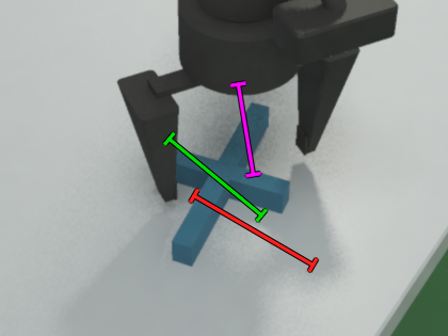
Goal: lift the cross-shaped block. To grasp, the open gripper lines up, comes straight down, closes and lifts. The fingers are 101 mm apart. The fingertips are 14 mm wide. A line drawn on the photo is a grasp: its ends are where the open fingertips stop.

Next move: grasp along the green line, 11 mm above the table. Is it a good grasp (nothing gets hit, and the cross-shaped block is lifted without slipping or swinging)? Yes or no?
Yes
